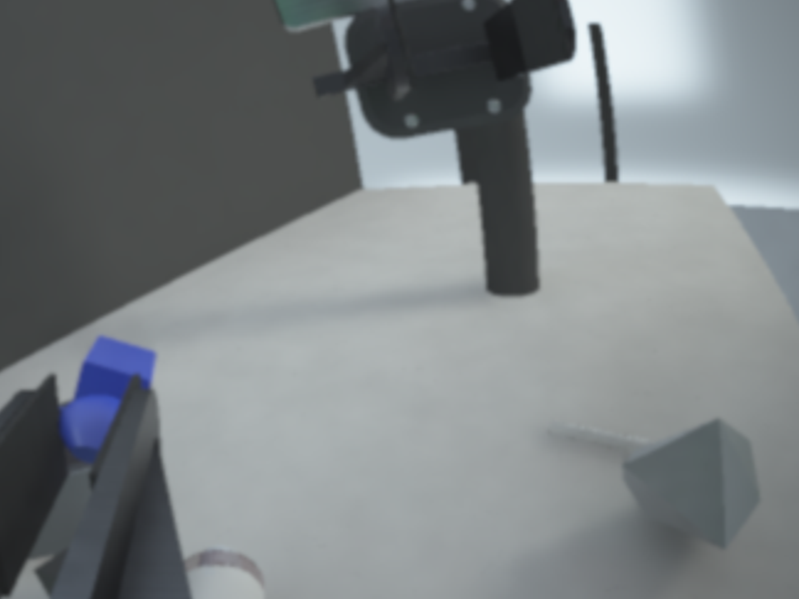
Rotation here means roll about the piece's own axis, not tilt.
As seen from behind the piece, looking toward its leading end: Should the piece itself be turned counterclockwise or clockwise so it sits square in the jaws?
counterclockwise
